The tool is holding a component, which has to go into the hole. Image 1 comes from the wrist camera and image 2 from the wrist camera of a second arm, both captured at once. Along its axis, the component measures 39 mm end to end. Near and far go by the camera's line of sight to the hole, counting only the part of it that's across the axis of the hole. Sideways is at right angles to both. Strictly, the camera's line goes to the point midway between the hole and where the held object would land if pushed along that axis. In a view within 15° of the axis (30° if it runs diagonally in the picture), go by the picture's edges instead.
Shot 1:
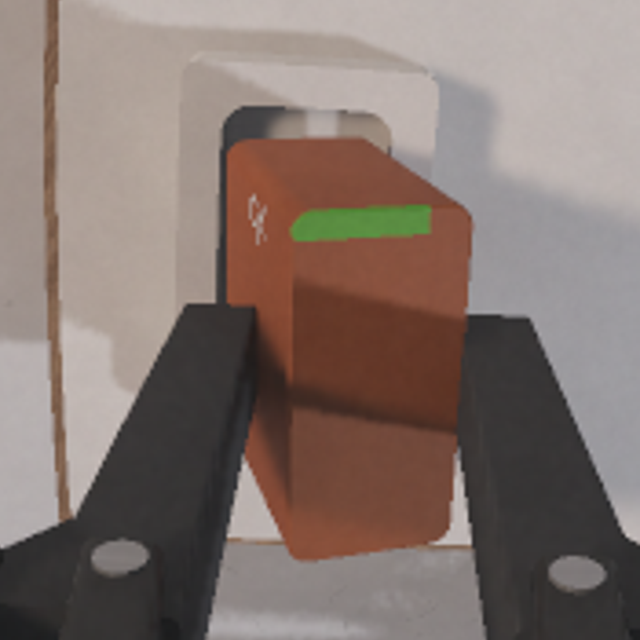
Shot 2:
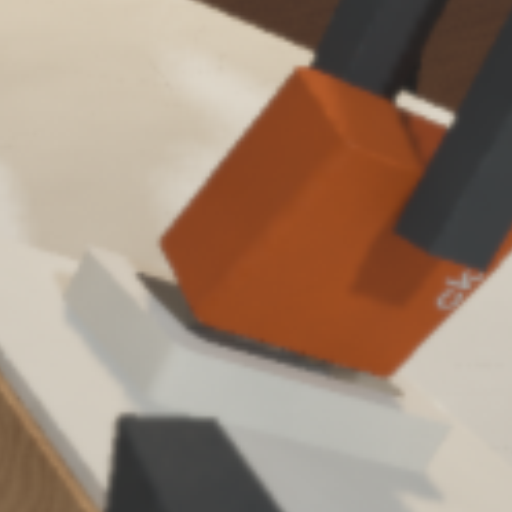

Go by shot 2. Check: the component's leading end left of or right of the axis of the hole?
left
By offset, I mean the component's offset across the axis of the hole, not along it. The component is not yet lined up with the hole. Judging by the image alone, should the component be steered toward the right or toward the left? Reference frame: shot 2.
Toward the right
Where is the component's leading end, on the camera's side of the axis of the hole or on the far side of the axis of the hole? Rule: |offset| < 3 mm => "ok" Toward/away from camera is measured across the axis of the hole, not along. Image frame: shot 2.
ok
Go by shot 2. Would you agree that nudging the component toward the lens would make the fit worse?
Yes
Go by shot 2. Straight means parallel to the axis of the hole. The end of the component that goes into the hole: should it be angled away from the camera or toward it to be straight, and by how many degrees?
Toward the camera, 11°
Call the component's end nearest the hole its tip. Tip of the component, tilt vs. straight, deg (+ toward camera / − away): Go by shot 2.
-11°
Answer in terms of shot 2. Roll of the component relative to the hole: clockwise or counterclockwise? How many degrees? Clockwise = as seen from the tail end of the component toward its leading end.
counterclockwise, 2°
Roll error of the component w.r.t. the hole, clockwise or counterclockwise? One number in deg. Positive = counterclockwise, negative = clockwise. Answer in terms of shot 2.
2
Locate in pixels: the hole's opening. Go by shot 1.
[299, 267]
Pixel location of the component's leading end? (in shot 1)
[297, 287]
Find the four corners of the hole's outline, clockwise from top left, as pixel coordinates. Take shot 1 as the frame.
[222, 103], [395, 113], [370, 414], [213, 407]
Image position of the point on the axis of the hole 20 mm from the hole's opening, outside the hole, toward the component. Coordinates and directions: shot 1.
[297, 315]
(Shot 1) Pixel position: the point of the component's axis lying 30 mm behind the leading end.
[356, 365]
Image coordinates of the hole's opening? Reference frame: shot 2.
[270, 335]
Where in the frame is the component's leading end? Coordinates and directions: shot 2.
[275, 310]
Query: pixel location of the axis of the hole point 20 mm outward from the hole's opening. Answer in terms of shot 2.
[326, 236]
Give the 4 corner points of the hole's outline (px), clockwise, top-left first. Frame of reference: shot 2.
[126, 267], [336, 332], [414, 401], [193, 338]
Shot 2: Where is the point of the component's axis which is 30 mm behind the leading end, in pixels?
[387, 183]
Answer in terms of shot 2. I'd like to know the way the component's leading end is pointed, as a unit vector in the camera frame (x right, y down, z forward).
[-0.48, 0.68, 0.55]
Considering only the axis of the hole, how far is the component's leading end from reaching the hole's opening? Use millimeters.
4.6 mm
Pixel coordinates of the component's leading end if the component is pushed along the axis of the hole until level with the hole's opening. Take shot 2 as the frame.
[262, 332]
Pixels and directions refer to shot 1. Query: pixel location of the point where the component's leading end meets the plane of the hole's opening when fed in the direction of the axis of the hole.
[298, 277]
